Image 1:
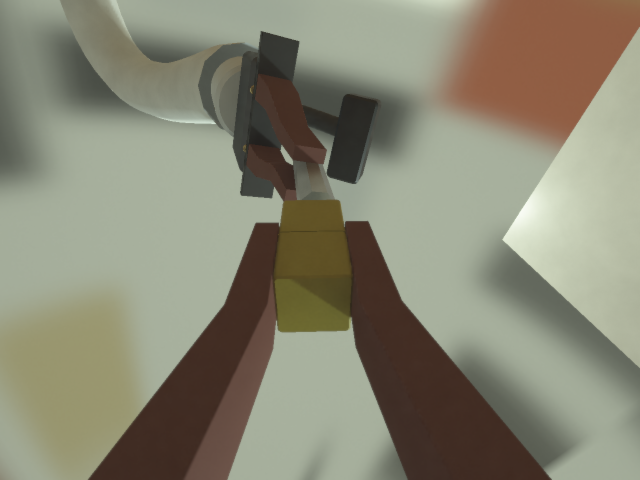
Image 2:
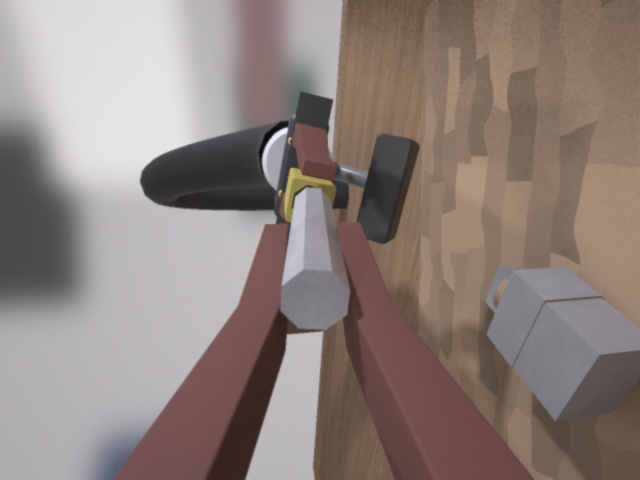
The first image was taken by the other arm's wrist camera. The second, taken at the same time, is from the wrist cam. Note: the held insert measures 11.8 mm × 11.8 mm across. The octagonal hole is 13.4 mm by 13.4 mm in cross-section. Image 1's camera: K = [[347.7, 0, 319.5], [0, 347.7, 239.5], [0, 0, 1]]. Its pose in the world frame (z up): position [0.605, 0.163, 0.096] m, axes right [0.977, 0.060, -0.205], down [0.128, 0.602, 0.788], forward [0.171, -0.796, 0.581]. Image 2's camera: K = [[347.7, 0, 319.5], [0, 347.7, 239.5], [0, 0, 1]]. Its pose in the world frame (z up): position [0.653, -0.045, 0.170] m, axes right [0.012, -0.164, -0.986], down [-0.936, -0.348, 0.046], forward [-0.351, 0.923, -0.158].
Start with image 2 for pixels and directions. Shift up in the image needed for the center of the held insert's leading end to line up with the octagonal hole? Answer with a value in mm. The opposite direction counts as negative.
-2

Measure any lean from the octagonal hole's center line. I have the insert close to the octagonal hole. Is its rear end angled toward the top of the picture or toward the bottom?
Bottom

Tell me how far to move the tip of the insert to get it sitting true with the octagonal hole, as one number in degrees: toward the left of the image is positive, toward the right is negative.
5°

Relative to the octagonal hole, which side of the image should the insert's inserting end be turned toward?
Left

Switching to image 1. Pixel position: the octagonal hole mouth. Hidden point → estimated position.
(312, 225)

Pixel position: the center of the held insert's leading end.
(317, 209)

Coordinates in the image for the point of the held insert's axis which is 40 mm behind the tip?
(308, 169)

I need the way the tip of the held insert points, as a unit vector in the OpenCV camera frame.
[0.10, 0.49, -0.87]

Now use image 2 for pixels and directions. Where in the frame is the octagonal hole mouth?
(310, 203)

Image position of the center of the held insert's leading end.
(312, 205)

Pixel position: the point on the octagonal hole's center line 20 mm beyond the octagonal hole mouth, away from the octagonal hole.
(315, 217)

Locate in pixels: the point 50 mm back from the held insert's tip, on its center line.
(314, 271)

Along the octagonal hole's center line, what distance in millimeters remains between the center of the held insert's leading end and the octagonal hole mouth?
11 mm

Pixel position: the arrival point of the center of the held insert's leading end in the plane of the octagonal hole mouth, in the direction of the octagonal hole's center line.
(309, 198)

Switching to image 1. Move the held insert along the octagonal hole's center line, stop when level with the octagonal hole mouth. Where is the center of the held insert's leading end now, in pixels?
(318, 226)

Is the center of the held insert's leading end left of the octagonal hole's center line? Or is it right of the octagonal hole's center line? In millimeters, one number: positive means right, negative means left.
+2

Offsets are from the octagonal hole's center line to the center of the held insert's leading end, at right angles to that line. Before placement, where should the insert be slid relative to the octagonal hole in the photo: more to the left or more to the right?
It should be slid more to the left.

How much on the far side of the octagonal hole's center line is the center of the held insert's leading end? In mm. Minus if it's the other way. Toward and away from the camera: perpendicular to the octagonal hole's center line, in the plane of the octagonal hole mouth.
+1
